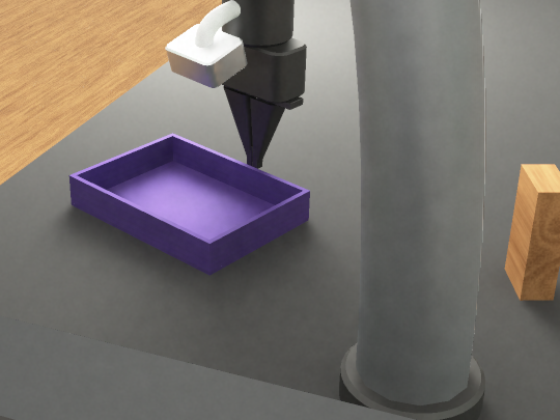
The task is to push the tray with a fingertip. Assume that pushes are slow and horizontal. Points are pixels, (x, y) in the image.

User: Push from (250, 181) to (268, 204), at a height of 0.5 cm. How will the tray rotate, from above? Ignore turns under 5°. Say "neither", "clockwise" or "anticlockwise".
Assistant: clockwise
